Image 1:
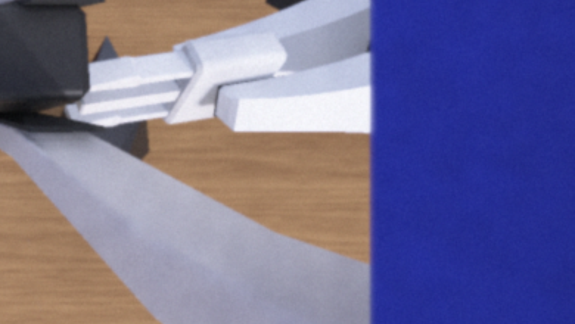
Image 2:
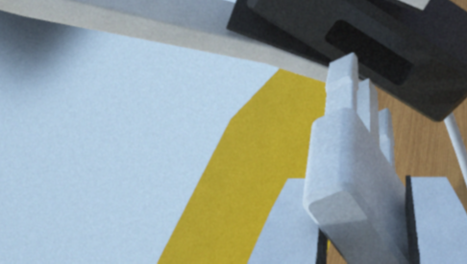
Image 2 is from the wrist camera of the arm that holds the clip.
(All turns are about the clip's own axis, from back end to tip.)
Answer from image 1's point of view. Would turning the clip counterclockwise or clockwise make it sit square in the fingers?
counterclockwise

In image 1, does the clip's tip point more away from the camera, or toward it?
toward

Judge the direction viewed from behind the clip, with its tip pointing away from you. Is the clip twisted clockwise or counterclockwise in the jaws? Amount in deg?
counterclockwise, 27°

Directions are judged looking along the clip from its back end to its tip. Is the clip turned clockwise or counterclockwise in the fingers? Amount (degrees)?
counterclockwise, 27°
